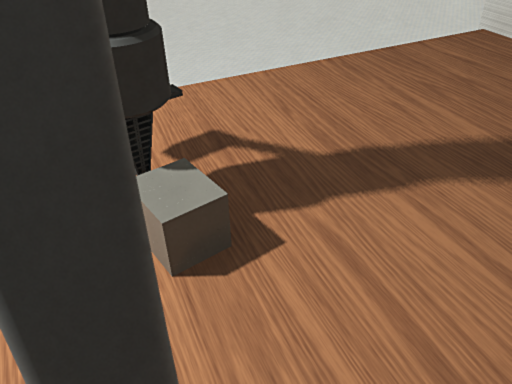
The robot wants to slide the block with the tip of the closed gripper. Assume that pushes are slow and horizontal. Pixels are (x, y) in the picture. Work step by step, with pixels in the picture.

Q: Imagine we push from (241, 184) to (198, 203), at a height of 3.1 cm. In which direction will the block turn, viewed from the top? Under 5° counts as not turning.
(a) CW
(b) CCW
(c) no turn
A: Center of mass: (178, 214)
The line of the push goes through the center of mass.
That leaves almost no lever to turn it.
Answer: c
